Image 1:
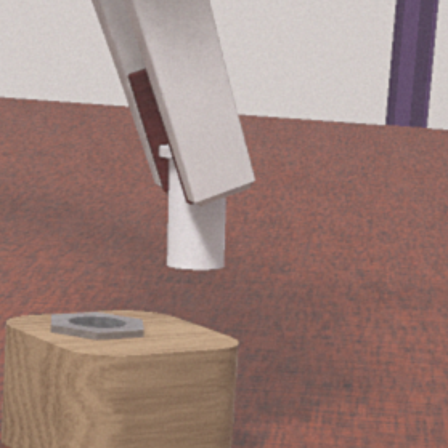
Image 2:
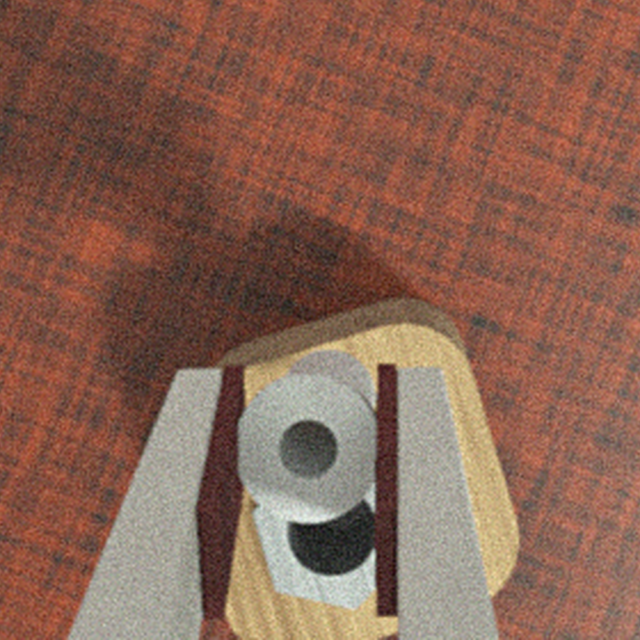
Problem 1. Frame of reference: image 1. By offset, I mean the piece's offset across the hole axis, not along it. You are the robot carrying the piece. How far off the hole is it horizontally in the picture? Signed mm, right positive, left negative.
+21 mm
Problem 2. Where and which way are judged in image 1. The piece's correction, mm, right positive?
-21 mm
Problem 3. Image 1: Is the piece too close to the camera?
No.
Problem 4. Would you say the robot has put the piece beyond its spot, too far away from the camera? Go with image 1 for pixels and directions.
Yes
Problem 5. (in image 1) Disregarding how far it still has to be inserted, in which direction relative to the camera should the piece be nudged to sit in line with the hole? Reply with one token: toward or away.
toward
